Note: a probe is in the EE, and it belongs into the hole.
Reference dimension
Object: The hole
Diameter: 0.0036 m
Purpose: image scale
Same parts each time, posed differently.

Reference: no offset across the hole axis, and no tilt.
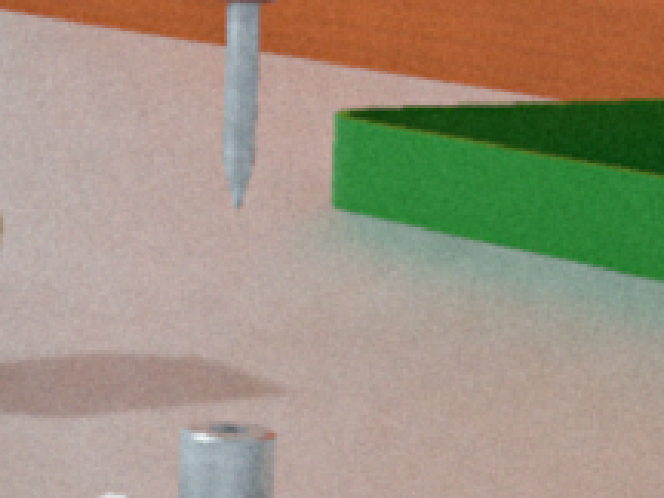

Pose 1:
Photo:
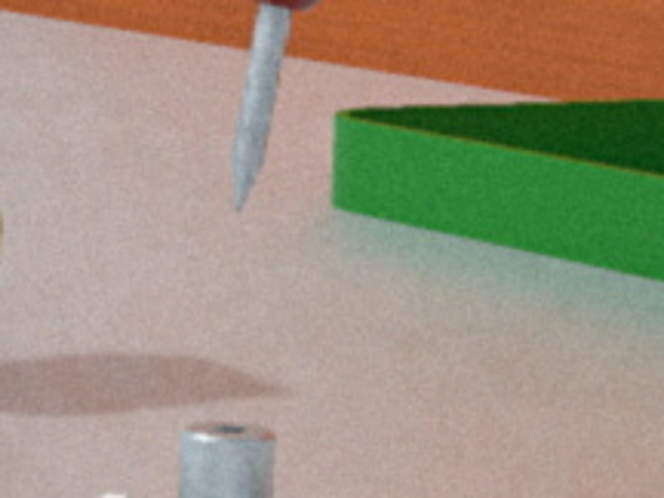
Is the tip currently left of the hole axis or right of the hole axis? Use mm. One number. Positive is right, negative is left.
0
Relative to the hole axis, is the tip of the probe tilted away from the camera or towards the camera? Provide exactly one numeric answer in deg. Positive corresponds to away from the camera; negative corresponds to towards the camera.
-4
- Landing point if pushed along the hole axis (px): [229, 429]

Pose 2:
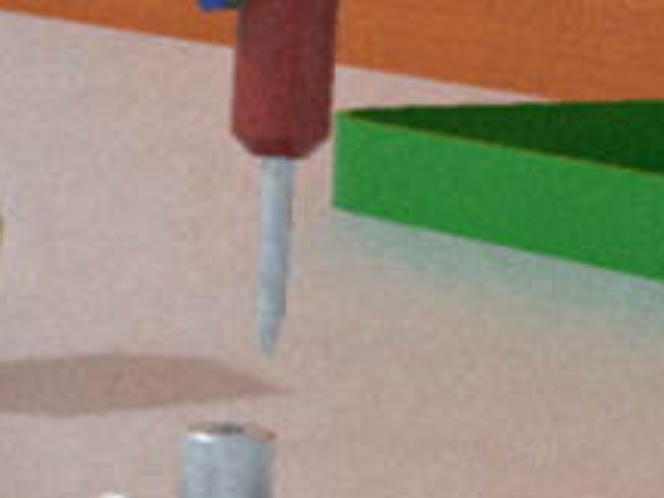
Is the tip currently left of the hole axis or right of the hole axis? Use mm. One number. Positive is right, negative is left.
3
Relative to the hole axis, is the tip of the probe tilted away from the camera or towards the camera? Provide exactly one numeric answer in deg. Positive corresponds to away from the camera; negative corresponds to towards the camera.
-3
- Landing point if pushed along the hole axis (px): [263, 430]

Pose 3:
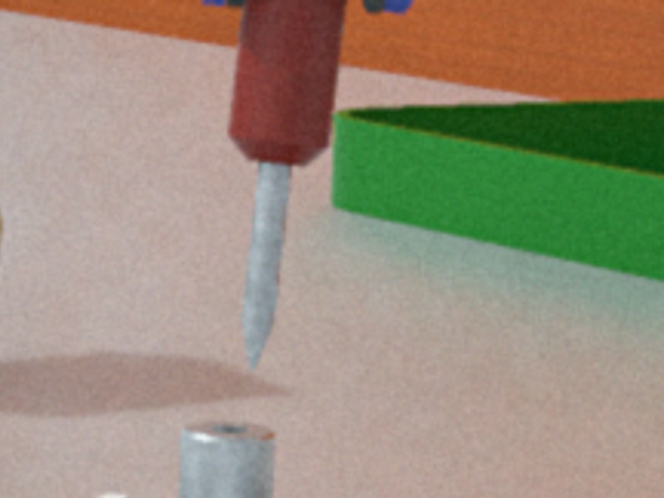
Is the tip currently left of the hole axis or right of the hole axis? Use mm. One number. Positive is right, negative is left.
2
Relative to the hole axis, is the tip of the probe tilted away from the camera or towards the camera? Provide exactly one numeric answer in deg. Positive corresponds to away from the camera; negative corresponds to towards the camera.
-6
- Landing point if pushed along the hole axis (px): [249, 442]

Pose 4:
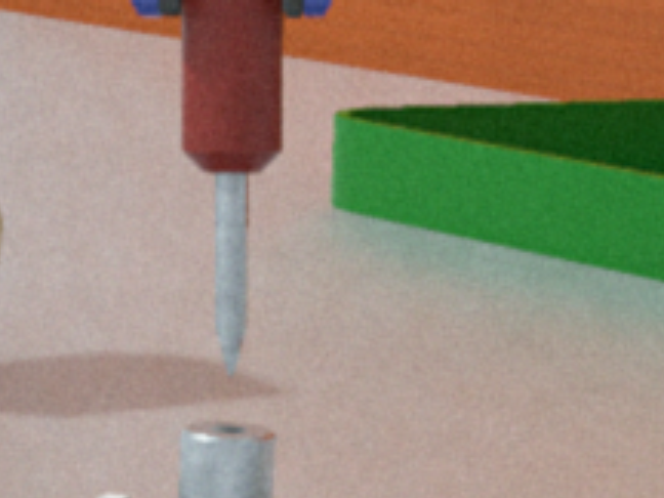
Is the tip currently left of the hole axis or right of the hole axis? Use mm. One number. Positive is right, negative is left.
0
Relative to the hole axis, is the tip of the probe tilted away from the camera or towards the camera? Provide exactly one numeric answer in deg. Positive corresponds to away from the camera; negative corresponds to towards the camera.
-5
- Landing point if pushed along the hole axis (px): [229, 427]

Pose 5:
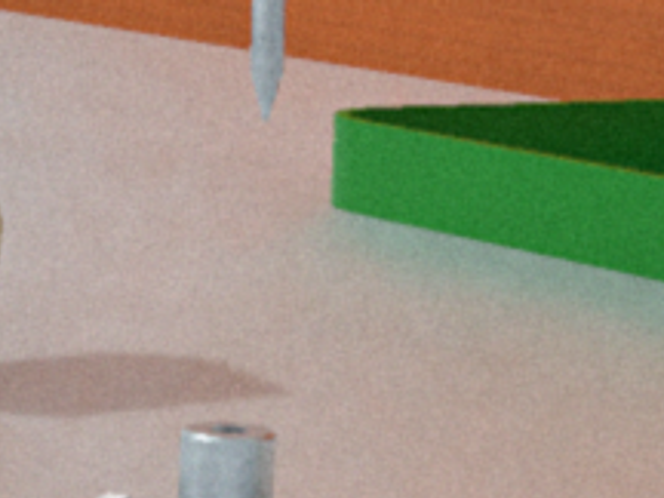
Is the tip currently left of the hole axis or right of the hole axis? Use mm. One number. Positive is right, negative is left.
2
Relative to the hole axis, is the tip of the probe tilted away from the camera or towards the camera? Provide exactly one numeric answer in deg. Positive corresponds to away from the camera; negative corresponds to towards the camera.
-1
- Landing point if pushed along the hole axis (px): [252, 430]

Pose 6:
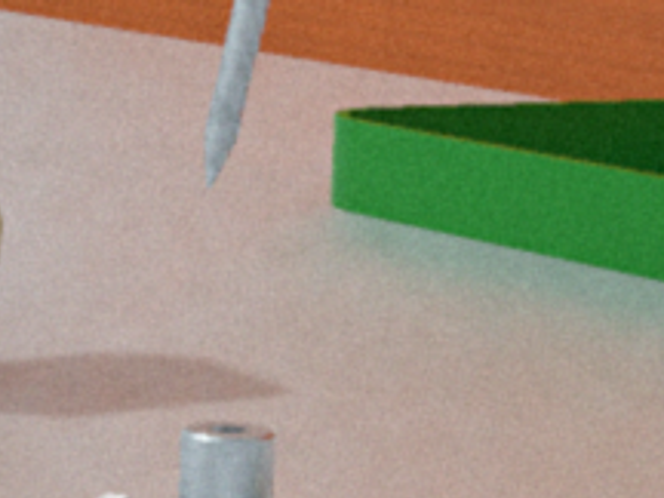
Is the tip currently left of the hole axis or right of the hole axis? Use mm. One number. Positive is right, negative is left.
-3
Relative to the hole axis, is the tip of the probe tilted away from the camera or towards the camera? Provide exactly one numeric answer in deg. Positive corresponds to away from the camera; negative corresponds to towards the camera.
2
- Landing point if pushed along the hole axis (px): [199, 430]
